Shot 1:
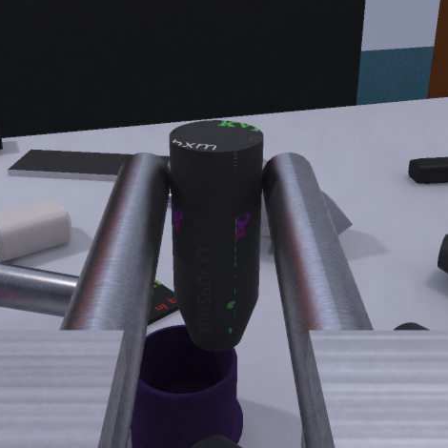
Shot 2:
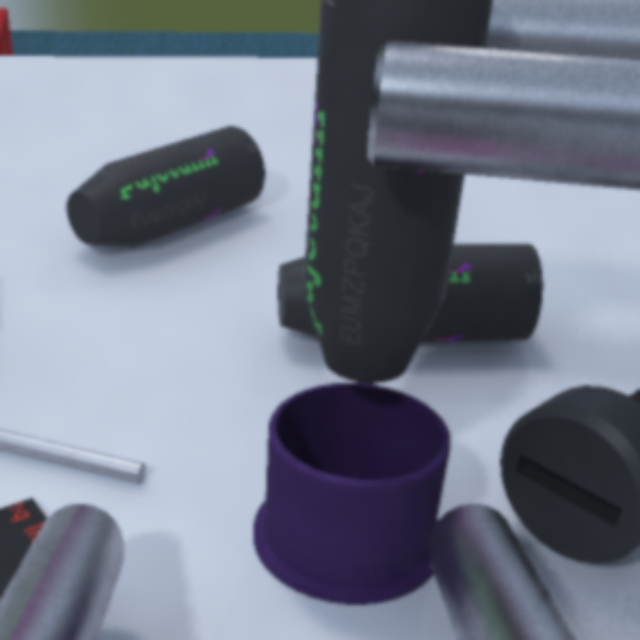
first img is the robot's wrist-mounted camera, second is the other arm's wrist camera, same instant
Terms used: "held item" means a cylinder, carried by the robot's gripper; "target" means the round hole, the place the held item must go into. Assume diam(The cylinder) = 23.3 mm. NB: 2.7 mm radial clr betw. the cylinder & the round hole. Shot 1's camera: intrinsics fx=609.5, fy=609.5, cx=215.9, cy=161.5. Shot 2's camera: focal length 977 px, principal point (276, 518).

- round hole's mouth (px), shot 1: (183, 357)
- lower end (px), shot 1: (216, 334)
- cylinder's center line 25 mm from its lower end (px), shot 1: (216, 258)
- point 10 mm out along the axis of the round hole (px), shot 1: (182, 328)
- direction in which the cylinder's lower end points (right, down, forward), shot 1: [0.00, 0.93, 0.38]
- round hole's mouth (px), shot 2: (359, 429)
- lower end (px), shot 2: (366, 361)
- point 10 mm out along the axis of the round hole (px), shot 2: (365, 378)
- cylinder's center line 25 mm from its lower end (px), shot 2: (381, 221)
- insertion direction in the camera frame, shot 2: [-0.04, 0.77, 0.63]
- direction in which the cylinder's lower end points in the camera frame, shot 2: [-0.04, 0.77, 0.63]
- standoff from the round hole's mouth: 7.7 mm
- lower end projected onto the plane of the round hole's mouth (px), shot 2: (361, 399)
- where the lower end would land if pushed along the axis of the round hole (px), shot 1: (216, 356)
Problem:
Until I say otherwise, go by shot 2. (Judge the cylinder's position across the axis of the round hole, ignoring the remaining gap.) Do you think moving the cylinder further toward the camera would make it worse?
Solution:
No
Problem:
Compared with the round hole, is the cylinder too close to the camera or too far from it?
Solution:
Too far
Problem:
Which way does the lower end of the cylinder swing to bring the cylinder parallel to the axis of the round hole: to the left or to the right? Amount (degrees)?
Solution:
0.0°
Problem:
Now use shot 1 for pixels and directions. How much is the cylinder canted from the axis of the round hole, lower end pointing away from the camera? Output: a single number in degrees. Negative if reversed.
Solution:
0.0
